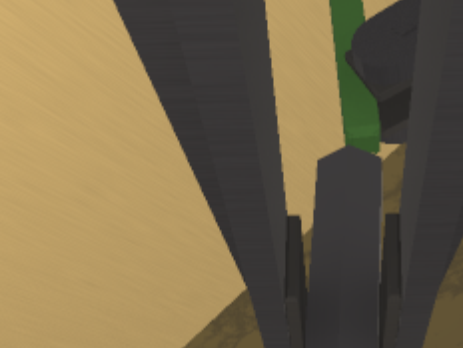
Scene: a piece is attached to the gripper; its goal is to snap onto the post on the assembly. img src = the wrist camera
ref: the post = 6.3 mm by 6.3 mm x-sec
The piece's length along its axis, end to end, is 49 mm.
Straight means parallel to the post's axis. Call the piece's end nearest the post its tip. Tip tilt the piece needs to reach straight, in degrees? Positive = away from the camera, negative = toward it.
+2°
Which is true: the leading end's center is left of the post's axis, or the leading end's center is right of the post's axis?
Left
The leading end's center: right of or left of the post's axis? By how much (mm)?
Left, 2.8 mm
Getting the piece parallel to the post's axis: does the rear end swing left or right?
Right
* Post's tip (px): (363, 145)
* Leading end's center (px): (350, 171)
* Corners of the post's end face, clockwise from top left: (348, 135), (377, 132), (377, 155), (349, 158)
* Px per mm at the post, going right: 5.6
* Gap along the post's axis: 6.0 mm
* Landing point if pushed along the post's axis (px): (347, 147)
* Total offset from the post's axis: 2.8 mm
